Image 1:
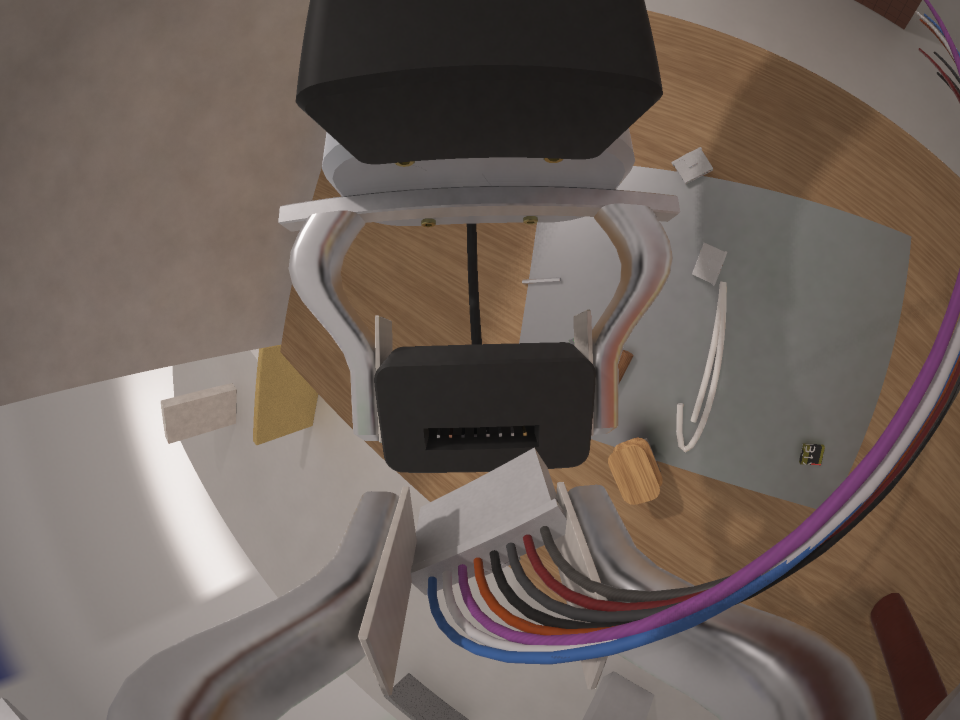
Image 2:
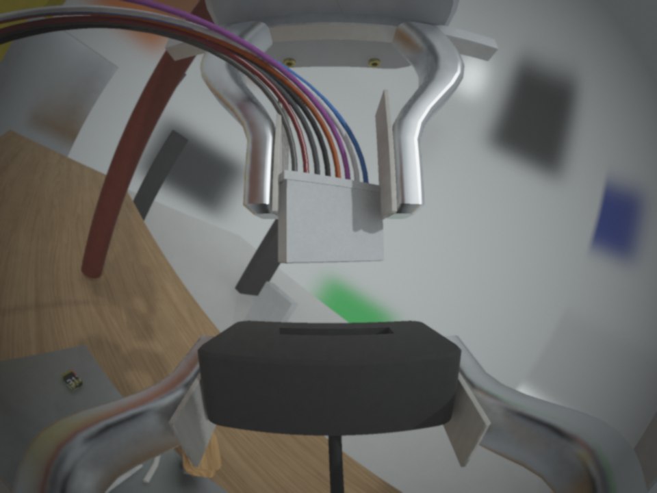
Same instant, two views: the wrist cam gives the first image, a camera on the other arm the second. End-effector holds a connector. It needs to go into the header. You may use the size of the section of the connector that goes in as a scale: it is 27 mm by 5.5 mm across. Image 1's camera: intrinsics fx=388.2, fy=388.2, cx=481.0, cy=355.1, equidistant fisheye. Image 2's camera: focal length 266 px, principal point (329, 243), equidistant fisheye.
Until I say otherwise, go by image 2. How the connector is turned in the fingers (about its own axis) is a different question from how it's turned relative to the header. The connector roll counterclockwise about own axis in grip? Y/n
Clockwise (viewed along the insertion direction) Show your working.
Across its leading end, its midline runs from (282, 263) to (377, 261)
Square in the fingers, that would run from (279, 262) to (389, 261)
So it's rolled about 30° counterclockwise
Answer: Yes

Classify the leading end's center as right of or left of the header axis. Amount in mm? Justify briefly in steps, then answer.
Leading end at (334, 262), header at (334, 331)
Gap along the axis ≈ 16.5 mm
Pushed straight in, it lands at (334, 328)
Its miss has a component of 0.2 px right
Scale that way ≈ 4.14 px/mm
Offset = 0.2 / 4.14 = 0.0 mm
Answer: 0.0 mm

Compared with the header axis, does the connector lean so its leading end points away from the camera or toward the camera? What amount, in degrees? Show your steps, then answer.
If it were straight, the connector would be seen about 89° from end-on
It's seen about 89° from end-on
Its back end leans 89 - 89 = 0°
Answer: 0°

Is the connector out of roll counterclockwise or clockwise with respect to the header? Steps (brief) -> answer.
Across its leading end, its midline runs from (282, 263) to (377, 261)
Matched to the header, that would run from (279, 262) to (389, 261)
So it's rolled about 30° counterclockwise
Answer: Counterclockwise

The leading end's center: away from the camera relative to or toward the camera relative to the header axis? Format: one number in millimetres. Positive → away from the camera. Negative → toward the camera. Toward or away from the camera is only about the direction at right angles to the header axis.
3.0
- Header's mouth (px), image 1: (481, 438)
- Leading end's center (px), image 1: (482, 488)
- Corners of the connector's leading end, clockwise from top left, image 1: (420, 506), (534, 446), (547, 466), (435, 523)
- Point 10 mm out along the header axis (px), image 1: (482, 459)
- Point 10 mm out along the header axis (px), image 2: (334, 290)
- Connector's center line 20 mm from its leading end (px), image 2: (333, 182)
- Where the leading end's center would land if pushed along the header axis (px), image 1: (481, 449)
